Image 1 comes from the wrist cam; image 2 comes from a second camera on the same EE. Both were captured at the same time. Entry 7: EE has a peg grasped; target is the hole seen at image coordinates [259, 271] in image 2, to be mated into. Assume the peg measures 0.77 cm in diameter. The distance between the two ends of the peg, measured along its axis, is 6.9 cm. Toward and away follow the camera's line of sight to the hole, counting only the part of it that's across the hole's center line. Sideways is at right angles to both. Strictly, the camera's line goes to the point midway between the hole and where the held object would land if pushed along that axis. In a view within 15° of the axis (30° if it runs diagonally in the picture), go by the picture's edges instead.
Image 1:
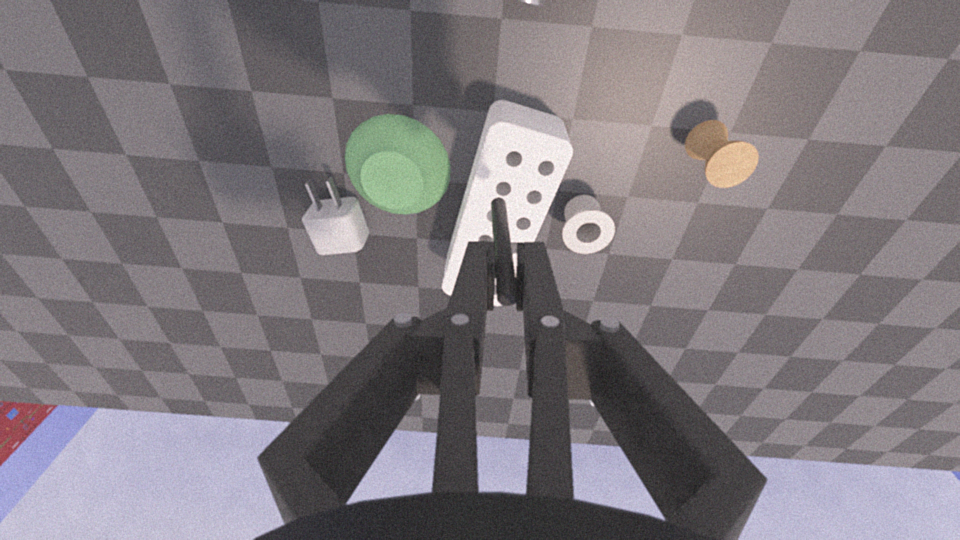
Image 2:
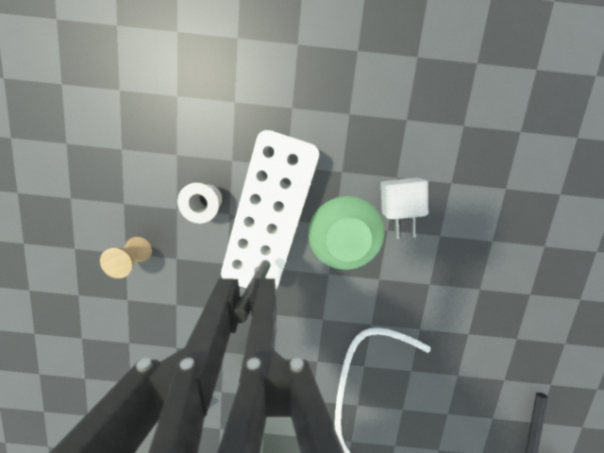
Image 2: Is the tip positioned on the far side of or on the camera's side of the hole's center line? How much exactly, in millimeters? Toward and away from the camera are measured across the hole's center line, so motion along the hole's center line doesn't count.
15.2 mm to the camera's side

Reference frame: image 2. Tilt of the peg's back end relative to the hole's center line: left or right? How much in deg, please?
3° left

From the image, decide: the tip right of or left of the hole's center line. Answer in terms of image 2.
Right

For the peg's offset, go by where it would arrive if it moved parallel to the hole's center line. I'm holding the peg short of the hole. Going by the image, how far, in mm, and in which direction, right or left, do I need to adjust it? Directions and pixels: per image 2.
2.5 mm, left
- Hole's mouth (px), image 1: (513, 159)
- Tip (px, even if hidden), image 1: (498, 203)
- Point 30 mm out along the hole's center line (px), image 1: (515, 187)
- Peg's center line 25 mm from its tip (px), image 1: (501, 232)
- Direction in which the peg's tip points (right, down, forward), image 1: [-0.01, -0.64, 0.77]
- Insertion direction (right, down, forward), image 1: [0.04, -0.64, 0.77]
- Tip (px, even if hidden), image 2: (265, 264)
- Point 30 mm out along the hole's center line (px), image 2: (252, 288)
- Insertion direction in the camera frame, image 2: [0.02, -0.25, 0.97]
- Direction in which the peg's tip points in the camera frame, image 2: [0.07, -0.24, 0.97]
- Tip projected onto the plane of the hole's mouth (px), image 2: (269, 254)
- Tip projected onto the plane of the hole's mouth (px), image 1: (498, 183)
